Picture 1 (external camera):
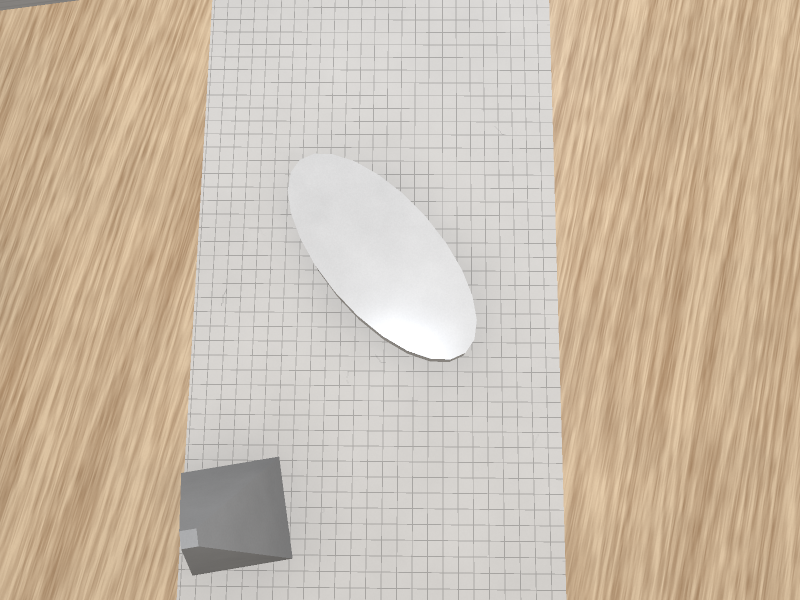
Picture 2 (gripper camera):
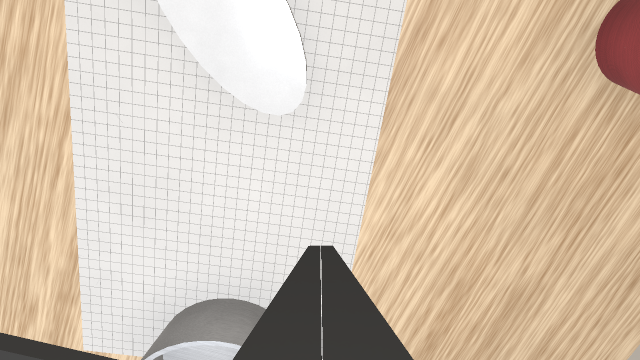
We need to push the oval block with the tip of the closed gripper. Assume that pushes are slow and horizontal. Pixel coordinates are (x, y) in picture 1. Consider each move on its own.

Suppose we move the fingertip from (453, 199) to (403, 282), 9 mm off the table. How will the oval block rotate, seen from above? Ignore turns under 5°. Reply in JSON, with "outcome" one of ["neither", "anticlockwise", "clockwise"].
{"outcome": "clockwise"}

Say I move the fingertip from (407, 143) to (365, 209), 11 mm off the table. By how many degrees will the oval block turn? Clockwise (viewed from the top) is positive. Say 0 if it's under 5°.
-14

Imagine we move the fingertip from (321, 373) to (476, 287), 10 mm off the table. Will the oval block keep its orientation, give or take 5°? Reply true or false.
false

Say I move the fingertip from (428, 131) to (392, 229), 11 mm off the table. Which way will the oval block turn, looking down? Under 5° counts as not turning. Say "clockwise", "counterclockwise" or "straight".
straight

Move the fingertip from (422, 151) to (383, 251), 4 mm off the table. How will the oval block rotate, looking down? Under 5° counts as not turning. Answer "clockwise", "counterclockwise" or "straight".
straight

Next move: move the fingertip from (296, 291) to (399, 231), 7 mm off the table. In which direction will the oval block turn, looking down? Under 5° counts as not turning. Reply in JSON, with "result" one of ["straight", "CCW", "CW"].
{"result": "CW"}
